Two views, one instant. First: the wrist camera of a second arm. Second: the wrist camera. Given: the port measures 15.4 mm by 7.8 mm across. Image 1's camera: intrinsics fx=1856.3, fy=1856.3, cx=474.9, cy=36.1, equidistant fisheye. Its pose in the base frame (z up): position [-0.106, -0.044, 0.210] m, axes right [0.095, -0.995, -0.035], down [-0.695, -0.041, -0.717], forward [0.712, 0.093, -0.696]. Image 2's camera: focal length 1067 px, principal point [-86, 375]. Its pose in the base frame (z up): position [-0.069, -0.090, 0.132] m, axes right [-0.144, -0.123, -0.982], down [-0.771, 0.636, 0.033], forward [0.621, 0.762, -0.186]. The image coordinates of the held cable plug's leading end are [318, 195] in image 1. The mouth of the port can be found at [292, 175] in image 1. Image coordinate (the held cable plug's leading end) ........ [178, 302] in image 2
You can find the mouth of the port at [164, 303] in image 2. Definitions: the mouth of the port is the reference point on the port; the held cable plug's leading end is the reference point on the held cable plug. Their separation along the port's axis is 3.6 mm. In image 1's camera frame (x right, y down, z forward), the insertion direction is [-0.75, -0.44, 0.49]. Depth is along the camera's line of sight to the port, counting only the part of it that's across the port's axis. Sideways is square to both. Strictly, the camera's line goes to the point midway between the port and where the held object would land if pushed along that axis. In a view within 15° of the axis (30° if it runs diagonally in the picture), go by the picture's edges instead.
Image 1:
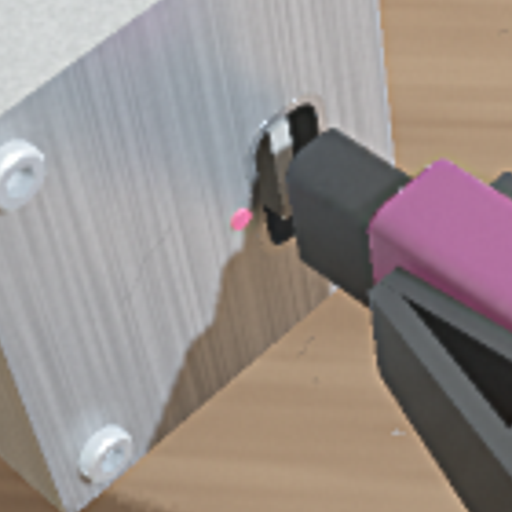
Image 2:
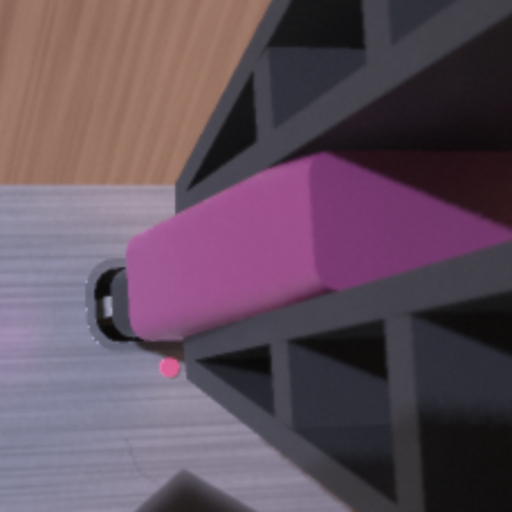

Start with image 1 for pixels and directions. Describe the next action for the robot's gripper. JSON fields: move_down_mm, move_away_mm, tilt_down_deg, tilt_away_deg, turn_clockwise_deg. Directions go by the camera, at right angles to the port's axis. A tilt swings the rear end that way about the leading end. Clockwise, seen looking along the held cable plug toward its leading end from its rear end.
{"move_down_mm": -0.2, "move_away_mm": 0.2, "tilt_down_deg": 0, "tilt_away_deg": 0, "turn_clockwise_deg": 0}
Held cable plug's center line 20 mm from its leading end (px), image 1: [487, 310]
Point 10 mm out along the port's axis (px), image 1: [372, 230]
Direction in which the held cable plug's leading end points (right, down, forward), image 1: [-0.75, -0.44, 0.49]
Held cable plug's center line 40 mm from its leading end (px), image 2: [441, 220]
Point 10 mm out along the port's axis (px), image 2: [208, 290]
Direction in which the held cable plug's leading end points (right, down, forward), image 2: [-0.18, 0.06, 0.98]
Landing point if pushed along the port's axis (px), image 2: [164, 306]
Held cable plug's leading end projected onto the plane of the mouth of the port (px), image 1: [289, 176]
